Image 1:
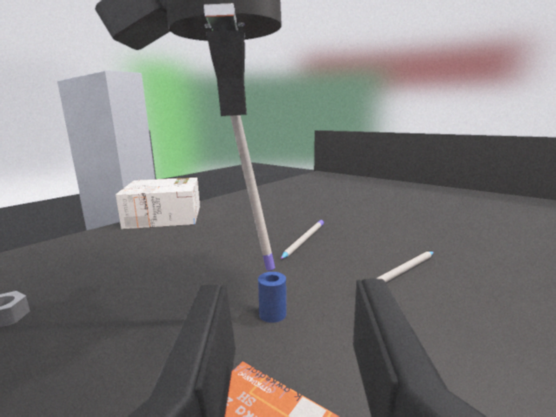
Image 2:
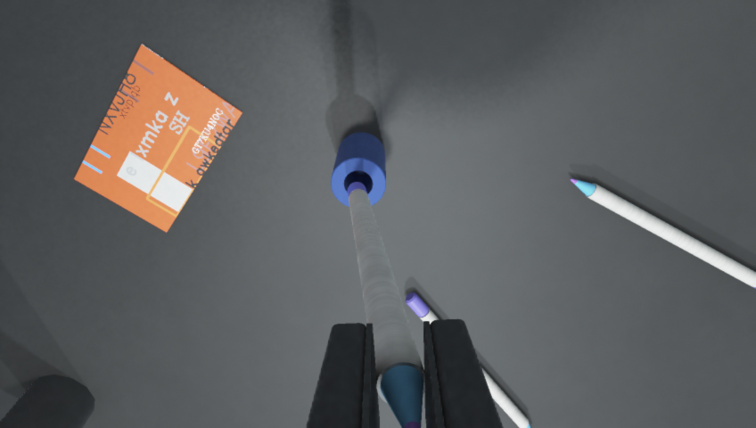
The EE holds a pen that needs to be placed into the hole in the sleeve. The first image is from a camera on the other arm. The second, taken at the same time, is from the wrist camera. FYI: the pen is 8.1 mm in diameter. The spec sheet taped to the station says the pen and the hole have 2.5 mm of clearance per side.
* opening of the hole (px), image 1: (271, 278)
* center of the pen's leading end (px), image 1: (270, 269)
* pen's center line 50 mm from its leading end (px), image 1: (258, 215)
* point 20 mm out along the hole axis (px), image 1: (271, 257)
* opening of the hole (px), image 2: (358, 184)
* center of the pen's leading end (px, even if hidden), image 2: (356, 190)
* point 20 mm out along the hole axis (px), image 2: (356, 203)
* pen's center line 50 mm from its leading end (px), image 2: (364, 224)
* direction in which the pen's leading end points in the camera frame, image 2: [-0.09, -0.27, 0.96]
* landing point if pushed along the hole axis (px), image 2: (357, 182)
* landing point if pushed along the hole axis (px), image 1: (270, 278)
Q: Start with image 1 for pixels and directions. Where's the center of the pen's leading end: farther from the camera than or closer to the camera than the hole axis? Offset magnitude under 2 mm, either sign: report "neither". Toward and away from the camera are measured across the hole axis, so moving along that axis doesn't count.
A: neither
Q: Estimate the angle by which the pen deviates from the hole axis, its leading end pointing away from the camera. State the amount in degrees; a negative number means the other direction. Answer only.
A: -6
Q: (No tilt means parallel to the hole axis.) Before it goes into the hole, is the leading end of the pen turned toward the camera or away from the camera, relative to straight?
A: toward
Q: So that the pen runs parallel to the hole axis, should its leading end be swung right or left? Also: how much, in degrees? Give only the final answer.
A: left, 11 deg
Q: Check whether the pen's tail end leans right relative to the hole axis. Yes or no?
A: no
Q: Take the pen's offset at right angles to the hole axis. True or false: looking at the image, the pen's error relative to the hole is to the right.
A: False
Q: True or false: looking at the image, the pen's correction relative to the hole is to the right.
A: True
